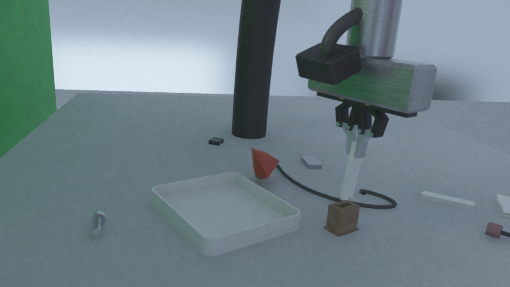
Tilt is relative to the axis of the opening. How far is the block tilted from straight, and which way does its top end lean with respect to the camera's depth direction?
6 degrees, top end away from the camera
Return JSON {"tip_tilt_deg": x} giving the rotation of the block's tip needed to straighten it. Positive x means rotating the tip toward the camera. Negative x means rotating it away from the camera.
{"tip_tilt_deg": -6}
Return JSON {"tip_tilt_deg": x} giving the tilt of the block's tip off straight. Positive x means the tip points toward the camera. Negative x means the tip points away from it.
{"tip_tilt_deg": 6}
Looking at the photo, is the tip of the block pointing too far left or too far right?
It's pointing too far left.
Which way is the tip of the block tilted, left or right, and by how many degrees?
Left, 5 degrees
